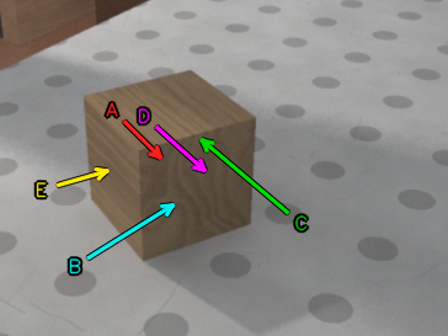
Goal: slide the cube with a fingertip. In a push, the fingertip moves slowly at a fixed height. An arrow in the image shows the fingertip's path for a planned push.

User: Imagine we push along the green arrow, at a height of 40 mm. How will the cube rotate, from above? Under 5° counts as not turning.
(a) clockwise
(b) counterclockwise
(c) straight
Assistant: b
